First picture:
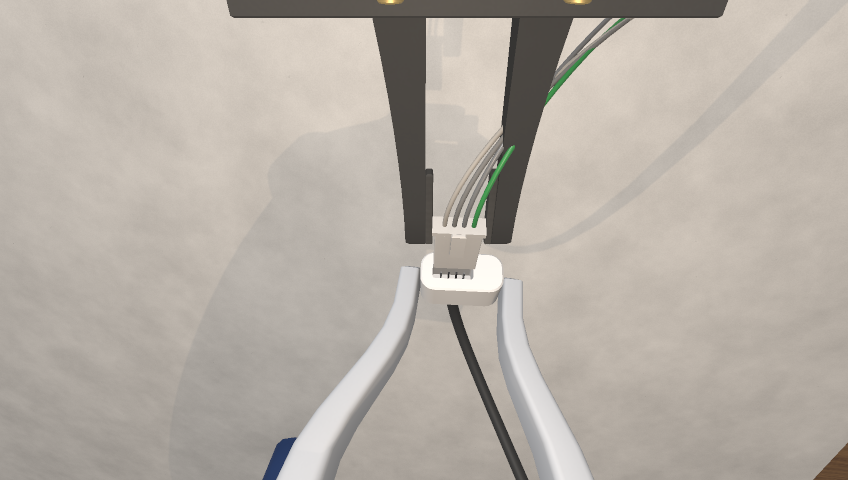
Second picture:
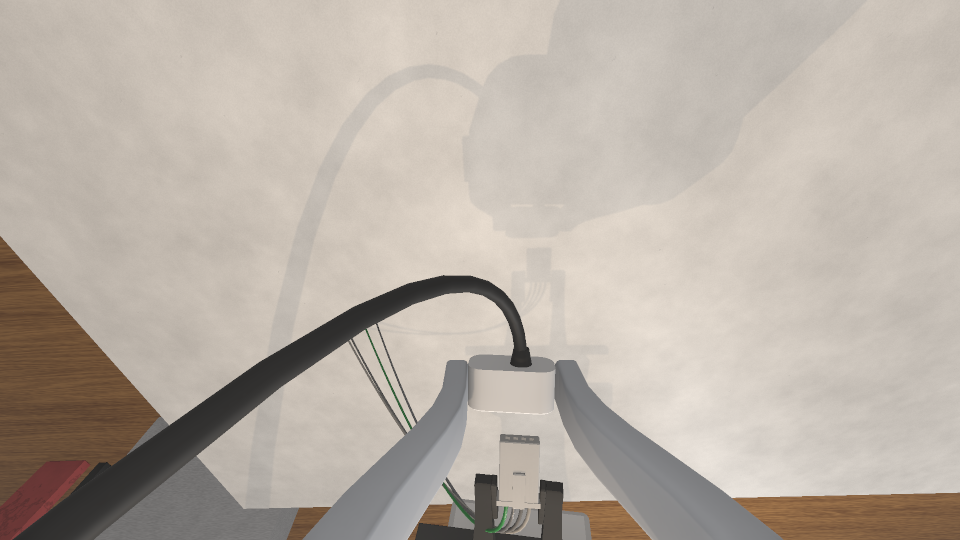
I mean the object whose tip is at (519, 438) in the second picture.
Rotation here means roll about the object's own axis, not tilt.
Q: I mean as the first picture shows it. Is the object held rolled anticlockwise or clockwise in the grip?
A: Clockwise
